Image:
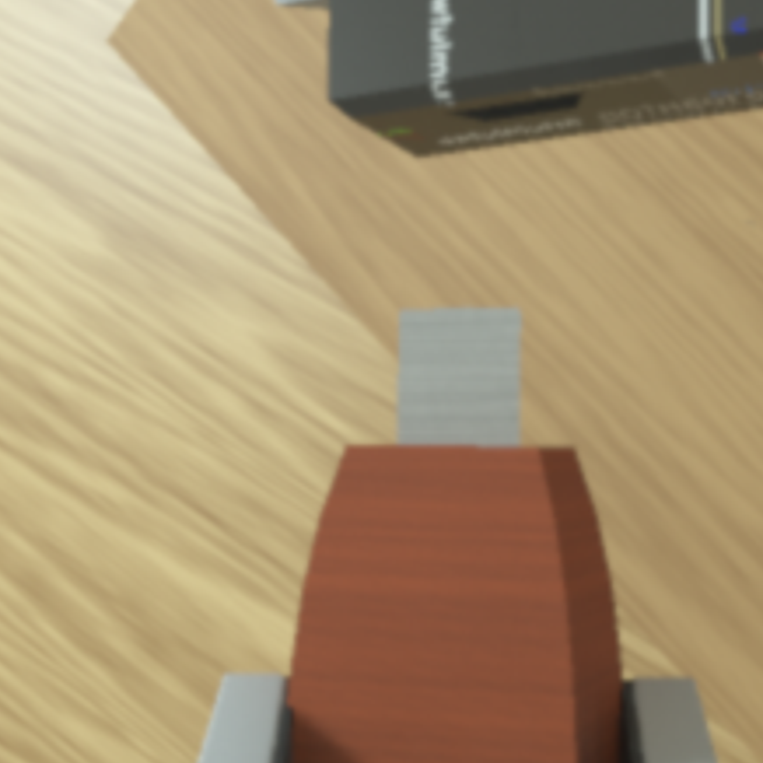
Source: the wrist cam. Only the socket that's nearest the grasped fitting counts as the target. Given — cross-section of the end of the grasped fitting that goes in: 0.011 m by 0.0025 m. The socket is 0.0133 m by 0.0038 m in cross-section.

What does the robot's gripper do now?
Swing the grasped fitting's rear end 7.1° nearer to the camera, pivoting on its tip. Roll it 7.3° anticlockwise, as seen from its rear end. Shift the grasped fitting 5.0 mm to the right and 1.6 mm further from the camera. Then guide it straight in.

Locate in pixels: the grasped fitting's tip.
[463, 309]

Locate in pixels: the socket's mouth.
[521, 108]

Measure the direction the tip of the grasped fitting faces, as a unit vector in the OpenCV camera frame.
[0.01, -1.00, 0.03]

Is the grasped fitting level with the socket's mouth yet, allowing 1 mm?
no

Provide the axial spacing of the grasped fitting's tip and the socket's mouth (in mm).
18.5

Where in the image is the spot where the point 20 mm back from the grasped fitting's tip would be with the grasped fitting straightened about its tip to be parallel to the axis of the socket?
[461, 543]

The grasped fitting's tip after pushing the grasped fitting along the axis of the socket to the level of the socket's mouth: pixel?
[465, 102]

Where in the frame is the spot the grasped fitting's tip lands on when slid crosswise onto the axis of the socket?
[521, 313]
